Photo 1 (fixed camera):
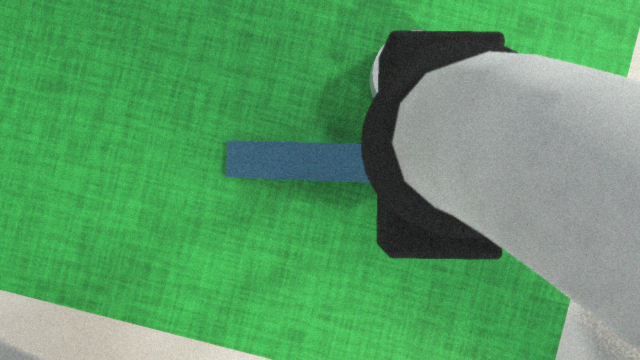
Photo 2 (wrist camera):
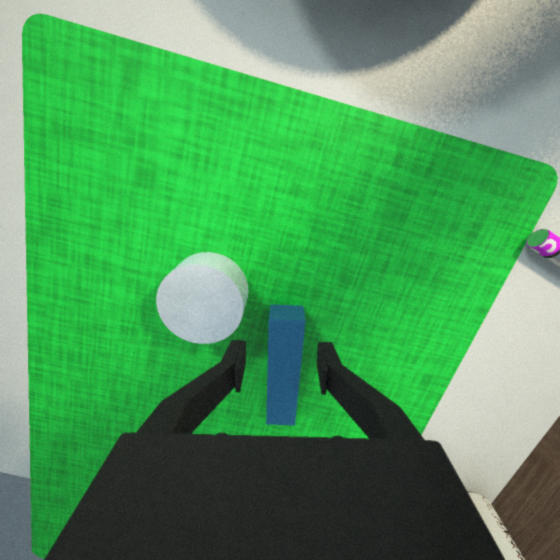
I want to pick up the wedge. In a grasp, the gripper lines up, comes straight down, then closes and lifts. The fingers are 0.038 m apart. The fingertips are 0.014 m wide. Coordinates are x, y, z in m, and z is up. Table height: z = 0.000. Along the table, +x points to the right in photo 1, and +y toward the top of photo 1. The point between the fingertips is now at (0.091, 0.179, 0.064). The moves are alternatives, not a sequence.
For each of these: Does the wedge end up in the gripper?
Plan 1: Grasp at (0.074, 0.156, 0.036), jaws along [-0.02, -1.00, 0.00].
No
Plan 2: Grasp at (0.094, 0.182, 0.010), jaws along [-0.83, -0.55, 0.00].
No
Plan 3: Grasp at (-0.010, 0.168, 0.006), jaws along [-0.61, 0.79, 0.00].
No
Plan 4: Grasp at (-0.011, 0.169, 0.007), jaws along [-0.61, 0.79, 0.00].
No
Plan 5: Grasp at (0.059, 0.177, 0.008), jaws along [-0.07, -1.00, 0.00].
Yes
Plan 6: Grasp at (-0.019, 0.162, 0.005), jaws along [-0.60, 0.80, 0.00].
No
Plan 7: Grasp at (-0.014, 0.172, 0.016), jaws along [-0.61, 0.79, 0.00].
No
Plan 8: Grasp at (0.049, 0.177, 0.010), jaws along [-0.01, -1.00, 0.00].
Yes
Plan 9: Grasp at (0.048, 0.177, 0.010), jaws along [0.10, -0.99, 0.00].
Yes
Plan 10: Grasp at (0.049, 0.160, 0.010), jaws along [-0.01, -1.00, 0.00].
No
